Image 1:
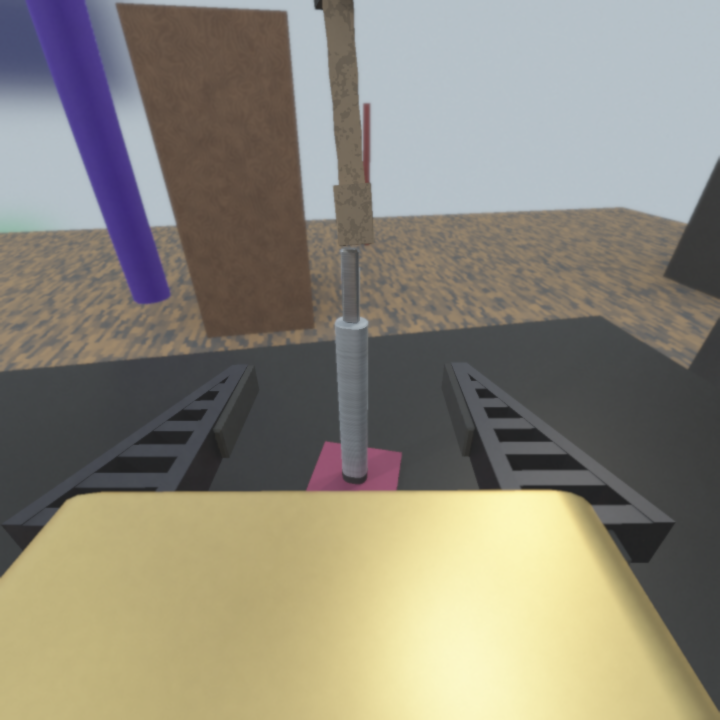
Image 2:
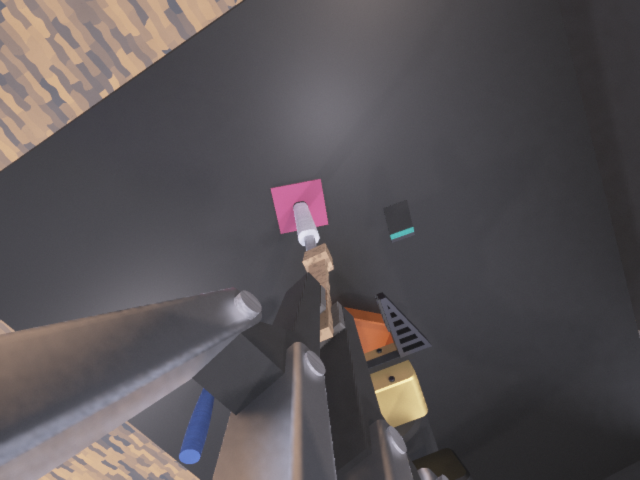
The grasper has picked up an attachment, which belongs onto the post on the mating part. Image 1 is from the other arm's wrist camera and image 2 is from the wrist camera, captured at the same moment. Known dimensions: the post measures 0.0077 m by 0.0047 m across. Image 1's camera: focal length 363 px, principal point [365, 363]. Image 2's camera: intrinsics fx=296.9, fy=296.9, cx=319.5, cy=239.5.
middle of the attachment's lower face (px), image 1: [356, 243]
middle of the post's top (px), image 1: [349, 248]
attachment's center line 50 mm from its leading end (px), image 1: [344, 88]
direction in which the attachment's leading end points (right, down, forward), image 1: [0.07, 0.91, 0.42]
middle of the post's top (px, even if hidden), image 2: [313, 254]
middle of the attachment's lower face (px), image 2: [318, 255]
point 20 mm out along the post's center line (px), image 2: [317, 267]
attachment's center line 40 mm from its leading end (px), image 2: [317, 276]
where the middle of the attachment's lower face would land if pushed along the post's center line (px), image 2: [317, 254]
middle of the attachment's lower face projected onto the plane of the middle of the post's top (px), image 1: [356, 249]
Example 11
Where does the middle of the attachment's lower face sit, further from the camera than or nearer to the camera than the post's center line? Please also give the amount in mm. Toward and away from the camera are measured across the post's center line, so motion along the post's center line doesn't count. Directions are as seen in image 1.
nearer, 1 mm
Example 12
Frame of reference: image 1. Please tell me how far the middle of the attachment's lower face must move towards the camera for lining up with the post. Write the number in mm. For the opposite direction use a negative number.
-1
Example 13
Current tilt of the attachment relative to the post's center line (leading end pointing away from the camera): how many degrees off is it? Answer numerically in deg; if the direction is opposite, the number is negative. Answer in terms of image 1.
-9
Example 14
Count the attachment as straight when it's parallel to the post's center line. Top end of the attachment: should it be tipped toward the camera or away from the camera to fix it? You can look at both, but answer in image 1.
toward
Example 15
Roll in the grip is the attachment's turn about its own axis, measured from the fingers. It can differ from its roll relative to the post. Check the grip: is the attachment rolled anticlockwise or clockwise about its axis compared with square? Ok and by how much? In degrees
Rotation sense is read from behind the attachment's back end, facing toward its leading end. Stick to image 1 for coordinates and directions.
clockwise, 19°
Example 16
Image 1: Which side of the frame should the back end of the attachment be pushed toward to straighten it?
Right
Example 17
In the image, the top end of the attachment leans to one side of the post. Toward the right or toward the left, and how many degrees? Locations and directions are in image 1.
Toward the left, 4°
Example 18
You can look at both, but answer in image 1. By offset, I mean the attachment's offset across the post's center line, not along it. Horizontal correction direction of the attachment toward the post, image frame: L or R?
L
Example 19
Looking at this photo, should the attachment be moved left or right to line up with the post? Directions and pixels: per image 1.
It should be moved left.
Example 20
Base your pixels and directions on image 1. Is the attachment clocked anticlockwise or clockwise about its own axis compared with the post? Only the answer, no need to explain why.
anticlockwise
